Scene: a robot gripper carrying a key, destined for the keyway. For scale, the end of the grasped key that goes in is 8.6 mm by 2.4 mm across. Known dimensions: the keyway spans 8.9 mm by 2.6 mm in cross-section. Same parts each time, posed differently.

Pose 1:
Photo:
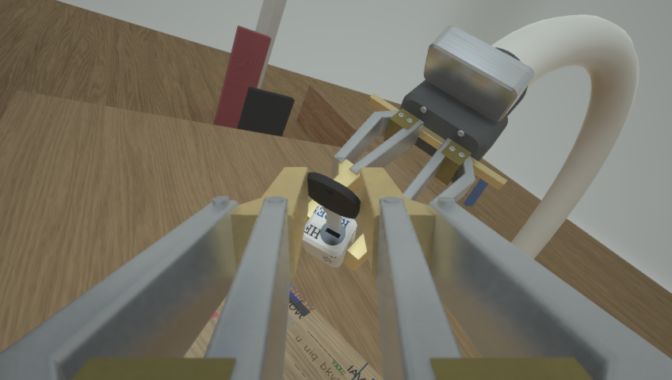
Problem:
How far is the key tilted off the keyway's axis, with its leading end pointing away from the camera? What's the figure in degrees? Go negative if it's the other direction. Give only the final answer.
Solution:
0

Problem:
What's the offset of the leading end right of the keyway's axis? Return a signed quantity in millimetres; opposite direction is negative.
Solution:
0.0

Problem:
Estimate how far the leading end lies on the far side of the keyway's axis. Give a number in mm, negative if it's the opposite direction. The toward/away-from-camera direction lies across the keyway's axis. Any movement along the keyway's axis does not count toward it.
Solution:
0.0

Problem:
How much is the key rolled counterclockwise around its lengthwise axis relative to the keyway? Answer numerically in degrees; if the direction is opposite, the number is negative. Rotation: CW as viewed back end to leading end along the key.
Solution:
0

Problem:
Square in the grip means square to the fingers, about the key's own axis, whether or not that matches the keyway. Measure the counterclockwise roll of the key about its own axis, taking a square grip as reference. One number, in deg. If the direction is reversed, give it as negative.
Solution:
-30
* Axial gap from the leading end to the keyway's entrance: 10.2 mm

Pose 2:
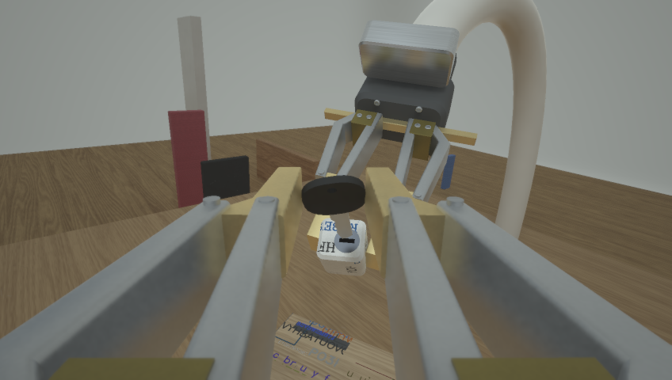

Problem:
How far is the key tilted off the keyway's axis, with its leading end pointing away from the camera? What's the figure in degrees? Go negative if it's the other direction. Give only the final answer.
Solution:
-2

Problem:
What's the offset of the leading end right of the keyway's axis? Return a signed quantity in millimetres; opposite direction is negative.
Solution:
-0.5

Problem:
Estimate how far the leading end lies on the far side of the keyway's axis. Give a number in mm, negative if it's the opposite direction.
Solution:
-1.3

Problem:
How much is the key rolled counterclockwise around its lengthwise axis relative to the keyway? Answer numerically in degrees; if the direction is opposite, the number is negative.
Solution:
13

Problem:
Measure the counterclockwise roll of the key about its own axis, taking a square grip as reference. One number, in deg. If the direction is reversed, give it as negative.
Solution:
5
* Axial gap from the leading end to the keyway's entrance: 10.9 mm

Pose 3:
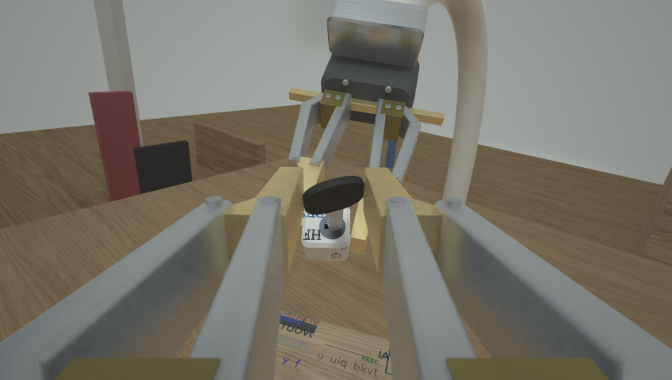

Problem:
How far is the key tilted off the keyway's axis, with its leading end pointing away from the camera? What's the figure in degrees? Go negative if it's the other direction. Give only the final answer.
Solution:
0

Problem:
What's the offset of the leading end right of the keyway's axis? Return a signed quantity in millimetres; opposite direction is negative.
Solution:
0.8

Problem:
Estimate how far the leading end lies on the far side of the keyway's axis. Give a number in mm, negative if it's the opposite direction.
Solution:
-1.7

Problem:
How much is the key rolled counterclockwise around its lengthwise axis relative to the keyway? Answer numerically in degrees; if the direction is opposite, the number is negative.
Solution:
17

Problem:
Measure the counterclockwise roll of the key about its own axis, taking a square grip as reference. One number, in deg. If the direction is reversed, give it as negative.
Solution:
16
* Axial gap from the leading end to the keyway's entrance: 0.9 mm

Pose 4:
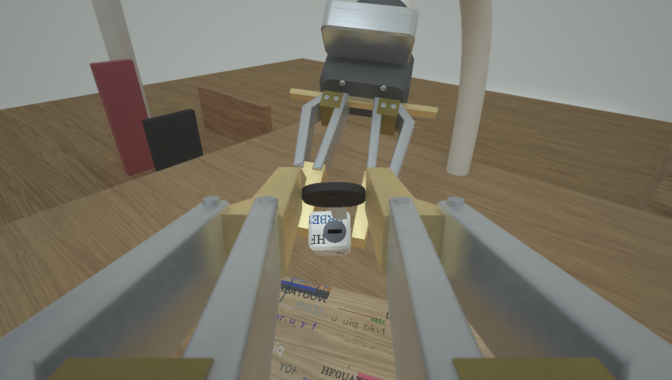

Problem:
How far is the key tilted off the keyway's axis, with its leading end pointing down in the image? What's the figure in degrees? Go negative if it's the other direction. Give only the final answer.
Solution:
0

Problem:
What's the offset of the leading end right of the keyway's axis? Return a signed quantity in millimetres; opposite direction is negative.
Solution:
3.7

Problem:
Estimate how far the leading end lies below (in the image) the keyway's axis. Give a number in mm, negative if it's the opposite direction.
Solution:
-2.1

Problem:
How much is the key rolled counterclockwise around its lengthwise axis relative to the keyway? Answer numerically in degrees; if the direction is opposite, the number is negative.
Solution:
-1

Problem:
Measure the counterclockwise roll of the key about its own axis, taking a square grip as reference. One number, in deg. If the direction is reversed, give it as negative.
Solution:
0

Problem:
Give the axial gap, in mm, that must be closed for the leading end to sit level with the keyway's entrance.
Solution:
Can't tell exactly when looking along the axis: probably 12 to 35 mm. A side view would help.

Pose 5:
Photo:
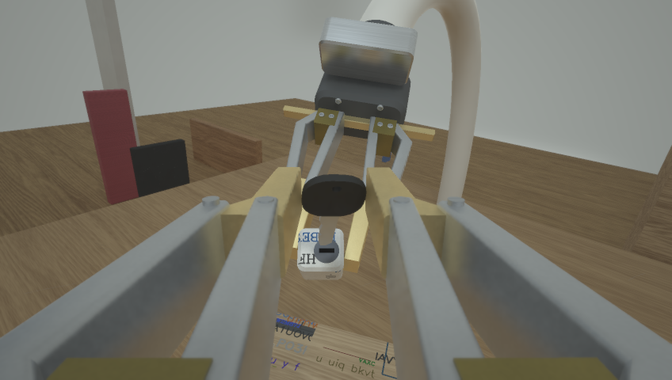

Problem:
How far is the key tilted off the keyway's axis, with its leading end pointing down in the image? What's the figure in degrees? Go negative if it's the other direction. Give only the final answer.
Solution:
12

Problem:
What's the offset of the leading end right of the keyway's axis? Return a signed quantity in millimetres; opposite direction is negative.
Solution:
-1.7

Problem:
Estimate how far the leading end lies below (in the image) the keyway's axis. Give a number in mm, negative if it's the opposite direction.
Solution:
0.2

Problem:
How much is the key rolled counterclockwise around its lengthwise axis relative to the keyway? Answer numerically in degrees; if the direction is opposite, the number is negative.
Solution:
3

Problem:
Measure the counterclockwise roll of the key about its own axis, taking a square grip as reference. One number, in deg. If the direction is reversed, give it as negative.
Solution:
4

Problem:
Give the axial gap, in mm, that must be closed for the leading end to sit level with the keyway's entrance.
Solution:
Can't tell exactly when looking along the axis: probably 1 to 21 mm. A side view would help.

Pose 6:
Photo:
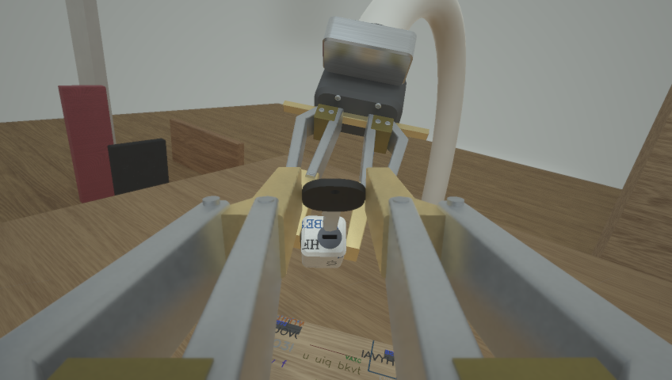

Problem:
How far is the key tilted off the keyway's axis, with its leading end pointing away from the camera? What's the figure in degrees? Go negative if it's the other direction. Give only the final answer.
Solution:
0

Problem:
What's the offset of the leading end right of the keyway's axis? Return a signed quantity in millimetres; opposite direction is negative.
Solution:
-1.5

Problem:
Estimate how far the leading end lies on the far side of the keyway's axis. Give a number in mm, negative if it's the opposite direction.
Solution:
-1.6

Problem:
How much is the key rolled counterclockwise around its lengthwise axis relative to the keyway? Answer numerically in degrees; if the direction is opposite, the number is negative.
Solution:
0

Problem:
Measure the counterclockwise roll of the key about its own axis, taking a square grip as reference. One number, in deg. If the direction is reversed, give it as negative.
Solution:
0
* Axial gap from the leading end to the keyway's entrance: 18.2 mm
